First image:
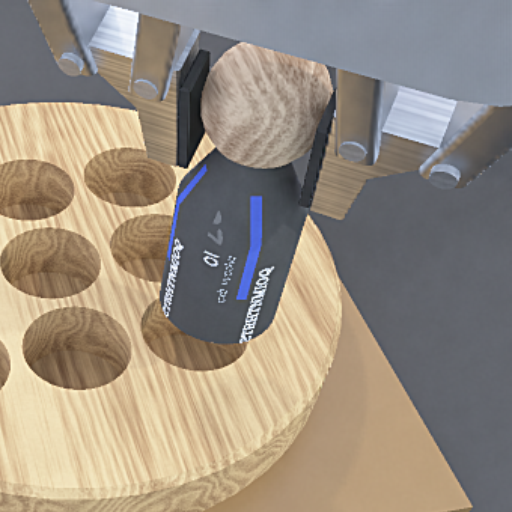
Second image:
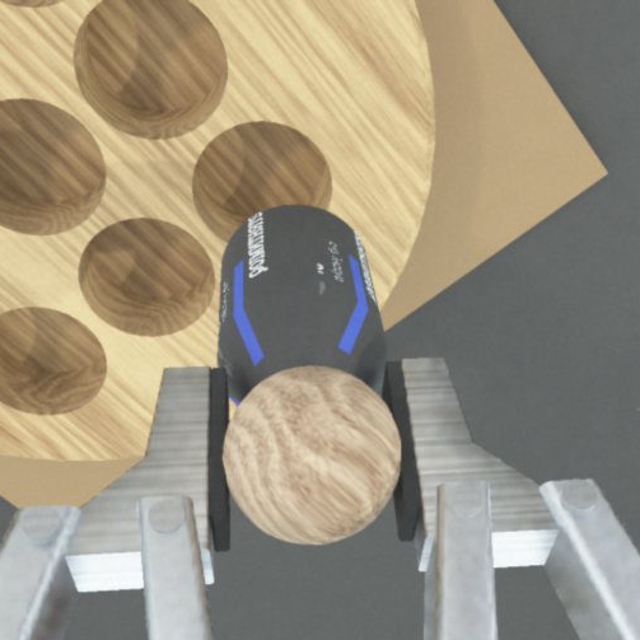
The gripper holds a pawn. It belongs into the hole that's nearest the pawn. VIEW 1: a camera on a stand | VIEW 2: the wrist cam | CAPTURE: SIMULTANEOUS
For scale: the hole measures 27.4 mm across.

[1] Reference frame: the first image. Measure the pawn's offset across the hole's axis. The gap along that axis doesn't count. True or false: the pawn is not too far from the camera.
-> True
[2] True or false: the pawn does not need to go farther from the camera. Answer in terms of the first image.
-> False
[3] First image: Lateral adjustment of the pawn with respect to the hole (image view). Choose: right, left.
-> Left
